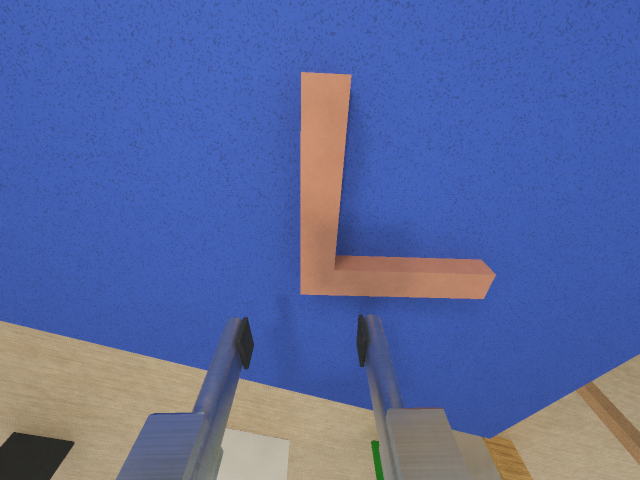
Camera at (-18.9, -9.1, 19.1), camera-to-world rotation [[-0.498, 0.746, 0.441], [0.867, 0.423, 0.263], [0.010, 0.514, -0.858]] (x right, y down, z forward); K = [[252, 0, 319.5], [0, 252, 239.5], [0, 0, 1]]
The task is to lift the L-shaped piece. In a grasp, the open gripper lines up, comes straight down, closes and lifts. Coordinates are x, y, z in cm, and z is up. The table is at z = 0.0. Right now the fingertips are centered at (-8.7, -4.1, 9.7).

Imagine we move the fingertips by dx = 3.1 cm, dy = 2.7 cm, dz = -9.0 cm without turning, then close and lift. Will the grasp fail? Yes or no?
Yes
